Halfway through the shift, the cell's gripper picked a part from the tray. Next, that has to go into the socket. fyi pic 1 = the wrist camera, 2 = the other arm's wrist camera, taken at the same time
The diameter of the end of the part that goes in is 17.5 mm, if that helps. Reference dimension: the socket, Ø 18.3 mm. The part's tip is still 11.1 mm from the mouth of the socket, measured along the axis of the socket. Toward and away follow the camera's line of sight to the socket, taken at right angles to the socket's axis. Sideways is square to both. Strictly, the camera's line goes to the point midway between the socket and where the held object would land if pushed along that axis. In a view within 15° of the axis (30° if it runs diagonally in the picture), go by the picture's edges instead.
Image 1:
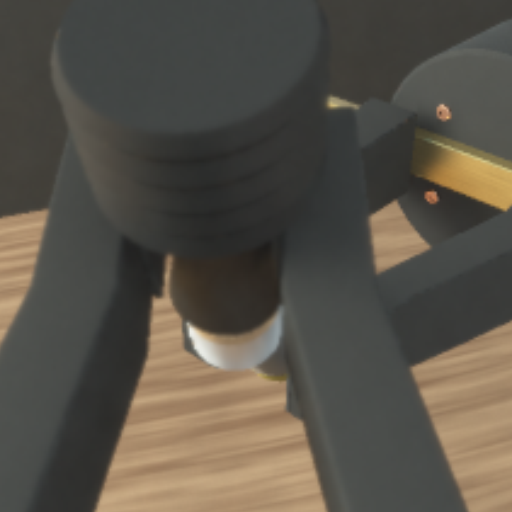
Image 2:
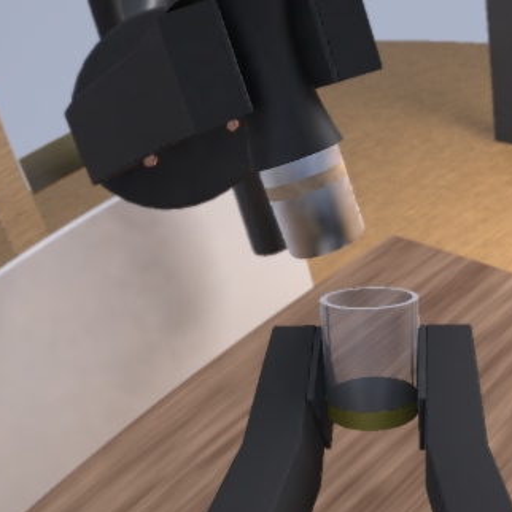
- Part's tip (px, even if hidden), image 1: [236, 329]
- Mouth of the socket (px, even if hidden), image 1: [241, 298]
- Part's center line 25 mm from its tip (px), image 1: [225, 270]
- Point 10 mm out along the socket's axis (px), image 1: [222, 280]
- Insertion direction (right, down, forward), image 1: [0.32, 0.48, 0.82]
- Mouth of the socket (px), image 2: [369, 297]
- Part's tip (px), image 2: [327, 242]
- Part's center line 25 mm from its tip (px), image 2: [290, 136]
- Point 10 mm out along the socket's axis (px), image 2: [367, 250]
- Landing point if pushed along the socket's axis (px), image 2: [329, 290]
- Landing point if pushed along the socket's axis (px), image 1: [257, 348]
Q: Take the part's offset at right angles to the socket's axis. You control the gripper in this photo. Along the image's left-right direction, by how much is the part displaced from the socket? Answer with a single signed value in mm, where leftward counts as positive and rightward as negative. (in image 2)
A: +8.5 mm
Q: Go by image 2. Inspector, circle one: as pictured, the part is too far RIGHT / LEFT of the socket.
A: Left
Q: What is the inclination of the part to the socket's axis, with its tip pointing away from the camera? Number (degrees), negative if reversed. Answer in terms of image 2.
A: 11
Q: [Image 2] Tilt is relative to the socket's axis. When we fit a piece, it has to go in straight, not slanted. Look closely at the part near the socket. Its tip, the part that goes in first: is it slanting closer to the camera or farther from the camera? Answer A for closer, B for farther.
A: B
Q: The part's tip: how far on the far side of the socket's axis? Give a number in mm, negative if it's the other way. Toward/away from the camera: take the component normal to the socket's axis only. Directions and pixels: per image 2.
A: 8.6
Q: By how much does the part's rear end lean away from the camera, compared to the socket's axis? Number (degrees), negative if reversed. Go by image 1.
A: -12
